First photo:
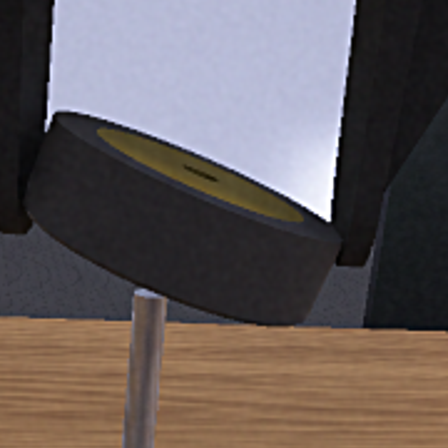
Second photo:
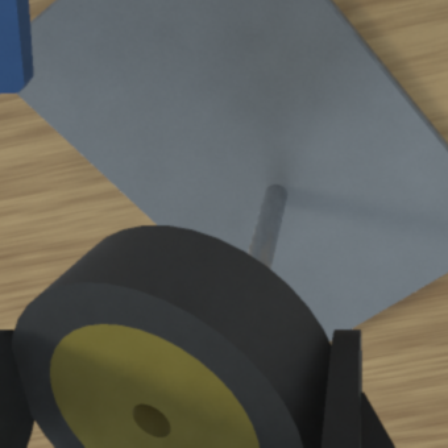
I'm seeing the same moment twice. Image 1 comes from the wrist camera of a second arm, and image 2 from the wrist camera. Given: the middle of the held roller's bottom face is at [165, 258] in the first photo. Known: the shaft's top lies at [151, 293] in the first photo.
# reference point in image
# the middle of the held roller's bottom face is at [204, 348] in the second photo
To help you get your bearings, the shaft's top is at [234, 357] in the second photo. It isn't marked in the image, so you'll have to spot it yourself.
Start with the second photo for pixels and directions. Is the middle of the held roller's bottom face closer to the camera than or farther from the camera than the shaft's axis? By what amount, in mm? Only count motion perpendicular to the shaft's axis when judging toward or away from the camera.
9.5 mm closer
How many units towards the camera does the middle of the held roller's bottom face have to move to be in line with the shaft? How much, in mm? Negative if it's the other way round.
-9.5
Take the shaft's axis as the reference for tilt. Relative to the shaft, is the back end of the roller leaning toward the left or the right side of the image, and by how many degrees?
Toward the left side, 17 degrees
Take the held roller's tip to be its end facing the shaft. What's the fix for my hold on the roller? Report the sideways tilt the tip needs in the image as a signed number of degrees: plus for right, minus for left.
-17°
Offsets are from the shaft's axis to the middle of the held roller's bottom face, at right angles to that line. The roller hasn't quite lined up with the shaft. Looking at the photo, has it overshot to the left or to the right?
It has overshot to the left.
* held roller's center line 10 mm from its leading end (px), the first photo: [191, 198]
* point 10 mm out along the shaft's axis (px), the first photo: [156, 234]
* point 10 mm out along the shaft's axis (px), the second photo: [222, 405]
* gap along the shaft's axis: 8.5 mm
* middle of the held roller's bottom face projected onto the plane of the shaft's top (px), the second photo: [216, 310]
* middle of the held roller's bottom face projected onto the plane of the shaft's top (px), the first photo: [161, 311]
